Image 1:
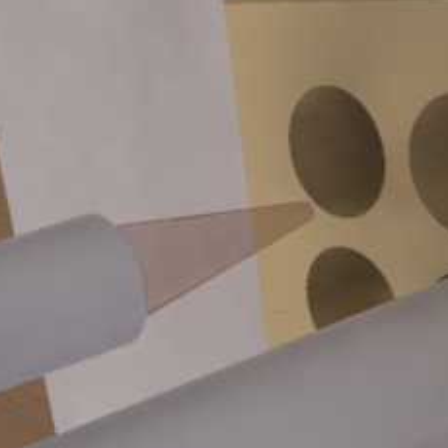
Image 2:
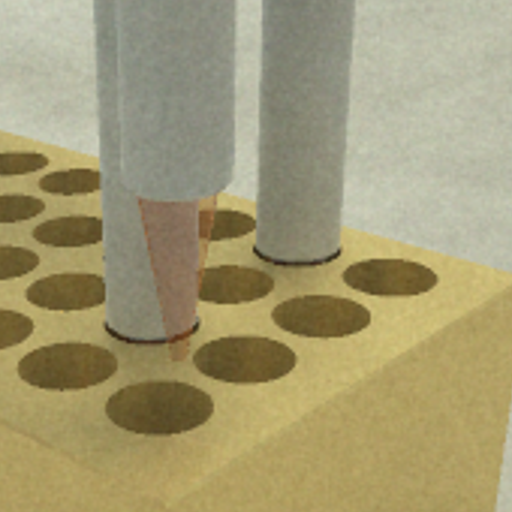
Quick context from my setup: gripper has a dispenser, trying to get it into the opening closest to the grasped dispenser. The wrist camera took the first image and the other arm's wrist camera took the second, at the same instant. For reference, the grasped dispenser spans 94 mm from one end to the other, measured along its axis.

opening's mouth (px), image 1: x=335, y=152
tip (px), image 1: x=307, y=210
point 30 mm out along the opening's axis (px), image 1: x=126, y=225
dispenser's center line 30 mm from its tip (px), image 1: x=94, y=283
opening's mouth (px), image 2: x=159, y=406
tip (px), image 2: x=178, y=358
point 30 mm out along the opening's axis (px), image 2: x=156, y=217
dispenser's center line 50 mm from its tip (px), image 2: x=176, y=18
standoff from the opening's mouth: 5.7 mm
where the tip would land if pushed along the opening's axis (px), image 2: x=179, y=391
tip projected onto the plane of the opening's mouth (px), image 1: x=344, y=197
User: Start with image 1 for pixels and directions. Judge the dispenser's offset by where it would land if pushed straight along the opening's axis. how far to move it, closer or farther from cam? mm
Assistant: closer, 0.9 mm
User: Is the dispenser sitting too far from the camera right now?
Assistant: Yes
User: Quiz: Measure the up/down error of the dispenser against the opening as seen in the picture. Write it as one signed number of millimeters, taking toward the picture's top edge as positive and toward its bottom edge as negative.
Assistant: -5.4 mm
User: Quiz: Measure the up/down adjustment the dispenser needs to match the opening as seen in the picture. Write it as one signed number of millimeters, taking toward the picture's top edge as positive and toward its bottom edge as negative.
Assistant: +5.4 mm
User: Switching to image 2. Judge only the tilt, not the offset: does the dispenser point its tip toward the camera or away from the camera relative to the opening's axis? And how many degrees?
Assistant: away, 1°
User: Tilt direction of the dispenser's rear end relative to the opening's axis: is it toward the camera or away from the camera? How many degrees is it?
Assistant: toward, 1°
